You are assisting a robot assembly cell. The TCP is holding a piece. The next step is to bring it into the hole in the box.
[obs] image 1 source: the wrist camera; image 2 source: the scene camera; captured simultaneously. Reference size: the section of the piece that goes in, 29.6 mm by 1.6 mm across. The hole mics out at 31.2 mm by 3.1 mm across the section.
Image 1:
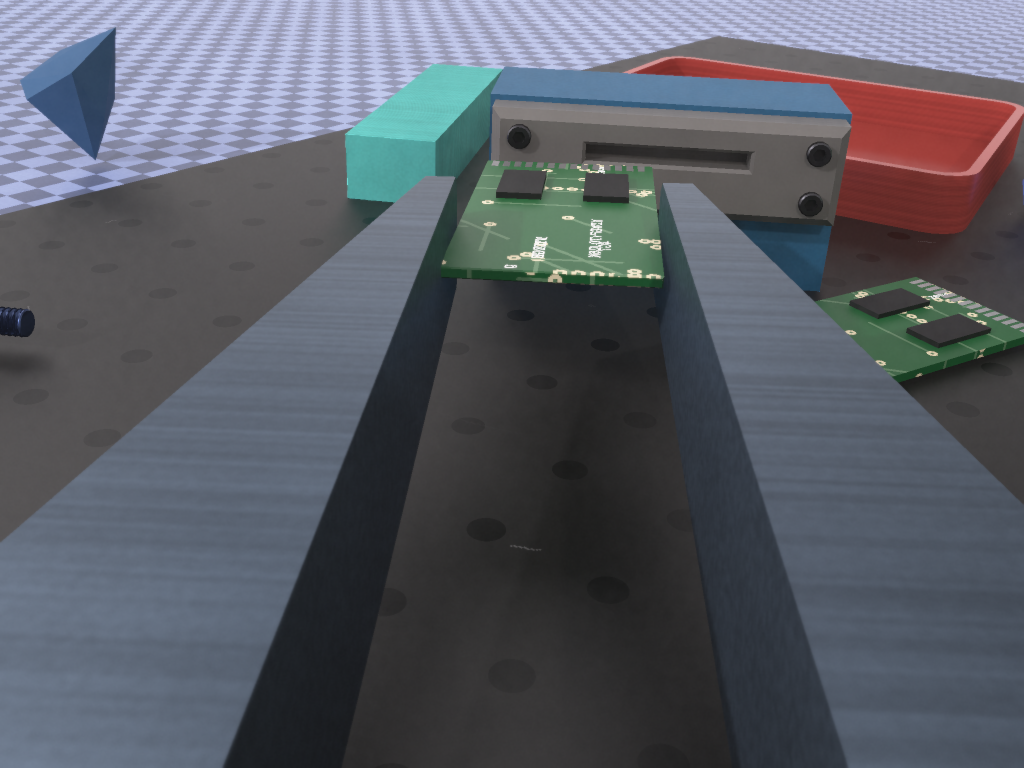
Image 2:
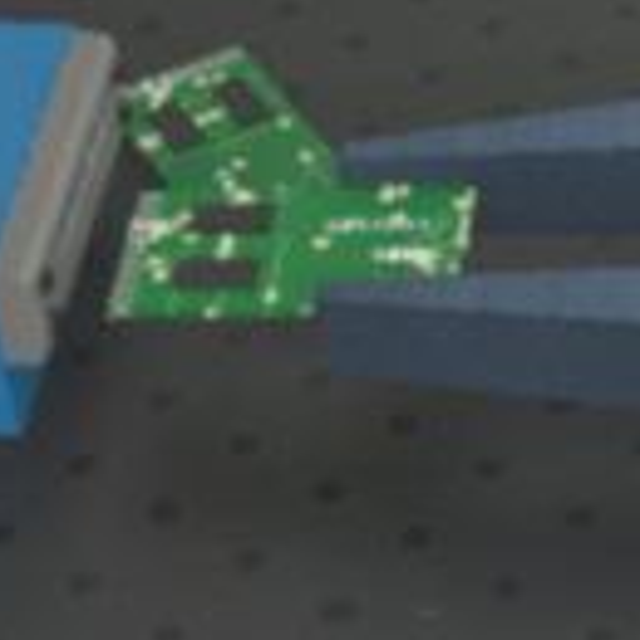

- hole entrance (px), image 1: (667, 158)
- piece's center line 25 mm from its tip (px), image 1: (562, 206)
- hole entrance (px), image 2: (81, 182)
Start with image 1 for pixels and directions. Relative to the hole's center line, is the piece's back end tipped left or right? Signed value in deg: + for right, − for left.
0
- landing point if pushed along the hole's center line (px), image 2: (57, 249)
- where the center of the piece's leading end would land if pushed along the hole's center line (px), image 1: (572, 150)
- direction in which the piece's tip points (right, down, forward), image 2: [-1.00, 0.00, 0.06]
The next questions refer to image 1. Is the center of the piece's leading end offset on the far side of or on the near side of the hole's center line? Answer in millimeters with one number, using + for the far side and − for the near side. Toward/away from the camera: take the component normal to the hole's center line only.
-1.5
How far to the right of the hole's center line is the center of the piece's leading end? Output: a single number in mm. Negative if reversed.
-18.1
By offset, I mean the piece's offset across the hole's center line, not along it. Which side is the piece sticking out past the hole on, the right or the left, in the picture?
left
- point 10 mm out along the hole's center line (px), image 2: (138, 183)
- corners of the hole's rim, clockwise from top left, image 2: (99, 119), (102, 132), (63, 248), (60, 234)
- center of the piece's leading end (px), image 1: (569, 167)
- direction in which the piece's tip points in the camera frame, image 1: [0.09, -0.43, 0.90]
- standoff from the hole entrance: 11.6 mm
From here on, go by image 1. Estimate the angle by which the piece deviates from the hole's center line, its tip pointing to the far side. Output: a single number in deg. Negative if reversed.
2
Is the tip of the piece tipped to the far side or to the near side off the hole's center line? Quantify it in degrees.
2 deg to the far side
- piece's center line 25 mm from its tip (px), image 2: (270, 250)
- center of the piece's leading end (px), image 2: (125, 251)
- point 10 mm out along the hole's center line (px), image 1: (669, 173)
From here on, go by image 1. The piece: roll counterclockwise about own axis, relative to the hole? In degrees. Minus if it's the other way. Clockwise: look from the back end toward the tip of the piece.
1
